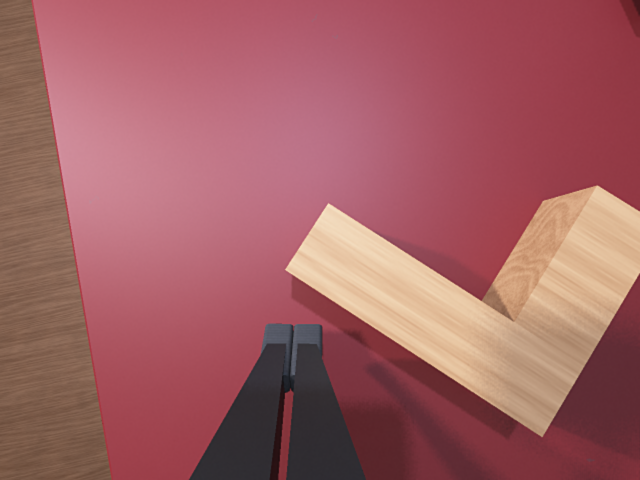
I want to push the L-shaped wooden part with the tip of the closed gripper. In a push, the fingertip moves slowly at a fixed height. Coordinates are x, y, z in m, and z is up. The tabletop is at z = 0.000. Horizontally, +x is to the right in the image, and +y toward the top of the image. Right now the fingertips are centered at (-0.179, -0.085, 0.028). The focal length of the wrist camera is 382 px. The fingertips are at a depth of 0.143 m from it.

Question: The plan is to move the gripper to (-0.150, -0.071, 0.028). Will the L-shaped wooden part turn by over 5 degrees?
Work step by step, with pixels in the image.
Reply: The push goes from (294, 332) to (372, 293).
In the image, it goes mostly right.
The center of mass is at (470, 298). Projected to the push's height, it's at (481, 300).
The push's line passes above the center of mass.
Pushing right, above the center of mass, turns it clockwise.
Answer: Yes

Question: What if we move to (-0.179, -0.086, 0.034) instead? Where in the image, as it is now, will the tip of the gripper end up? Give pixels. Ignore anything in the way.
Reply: (292, 337)

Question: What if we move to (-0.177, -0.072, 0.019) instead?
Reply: (302, 295)

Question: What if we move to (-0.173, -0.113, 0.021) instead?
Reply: (312, 401)

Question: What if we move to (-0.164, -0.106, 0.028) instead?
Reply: (336, 389)
